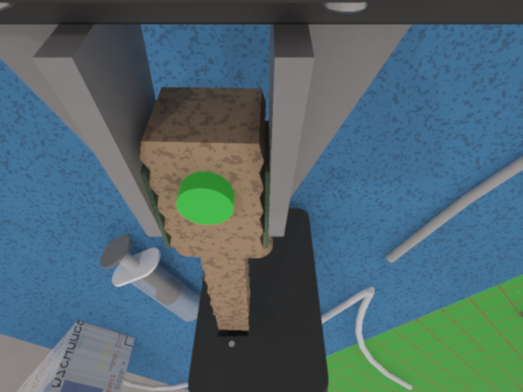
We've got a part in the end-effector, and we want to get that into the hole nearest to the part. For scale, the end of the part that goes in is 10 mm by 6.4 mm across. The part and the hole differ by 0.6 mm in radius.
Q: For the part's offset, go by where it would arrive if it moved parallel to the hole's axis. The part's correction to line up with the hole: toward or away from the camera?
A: Away
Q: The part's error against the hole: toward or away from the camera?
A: Toward
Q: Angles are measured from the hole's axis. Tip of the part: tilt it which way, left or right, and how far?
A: 3° to the right
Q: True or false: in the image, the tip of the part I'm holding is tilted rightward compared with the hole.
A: False
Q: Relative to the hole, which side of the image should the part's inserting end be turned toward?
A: Right
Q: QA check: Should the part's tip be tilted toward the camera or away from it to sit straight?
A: The tip should be tilted 7° toward the camera.
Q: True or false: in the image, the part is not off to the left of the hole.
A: True
